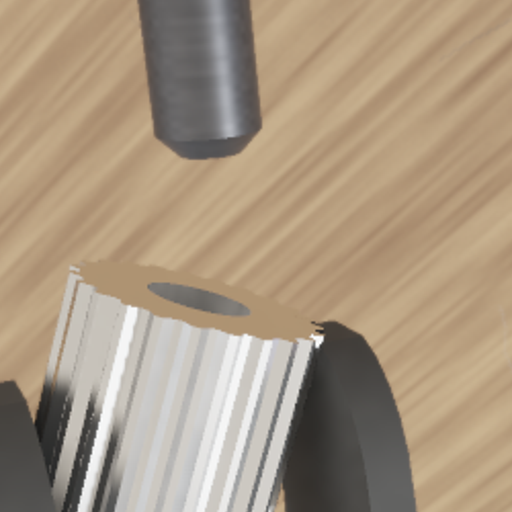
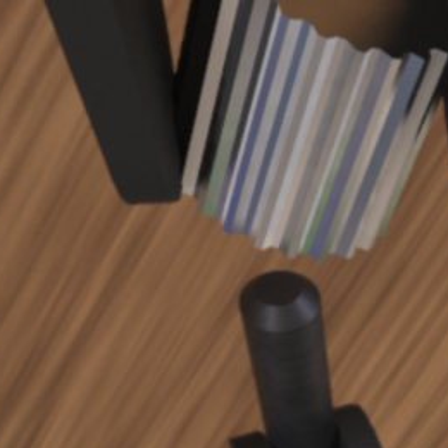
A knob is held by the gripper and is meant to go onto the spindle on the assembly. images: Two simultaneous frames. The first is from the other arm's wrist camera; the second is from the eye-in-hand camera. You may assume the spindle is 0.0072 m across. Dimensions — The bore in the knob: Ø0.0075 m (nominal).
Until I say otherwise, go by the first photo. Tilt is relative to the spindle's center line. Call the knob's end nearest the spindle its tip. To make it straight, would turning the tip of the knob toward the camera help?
Yes

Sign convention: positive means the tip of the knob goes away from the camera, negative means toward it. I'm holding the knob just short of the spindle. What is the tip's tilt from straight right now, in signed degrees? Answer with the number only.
4

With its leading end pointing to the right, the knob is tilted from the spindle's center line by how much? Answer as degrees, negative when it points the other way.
20

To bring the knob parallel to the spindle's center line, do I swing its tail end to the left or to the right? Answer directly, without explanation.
right

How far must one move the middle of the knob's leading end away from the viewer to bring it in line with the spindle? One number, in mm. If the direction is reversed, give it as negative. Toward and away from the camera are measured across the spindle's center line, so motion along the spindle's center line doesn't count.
-1.3

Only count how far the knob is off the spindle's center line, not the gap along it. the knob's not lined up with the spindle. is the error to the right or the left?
to the left

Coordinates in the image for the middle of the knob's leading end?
[199, 299]

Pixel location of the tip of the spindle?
[211, 153]

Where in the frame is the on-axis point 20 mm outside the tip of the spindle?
[241, 429]

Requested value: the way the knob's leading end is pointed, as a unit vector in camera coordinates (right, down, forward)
[0.28, -0.94, -0.20]

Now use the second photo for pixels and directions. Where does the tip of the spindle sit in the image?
[277, 288]

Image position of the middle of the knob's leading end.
[280, 175]

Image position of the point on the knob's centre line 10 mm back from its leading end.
[315, 64]

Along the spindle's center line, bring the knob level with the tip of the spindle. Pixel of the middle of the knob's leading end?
[294, 272]

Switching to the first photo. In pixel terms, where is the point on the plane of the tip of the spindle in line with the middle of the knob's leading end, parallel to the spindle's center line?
[182, 153]
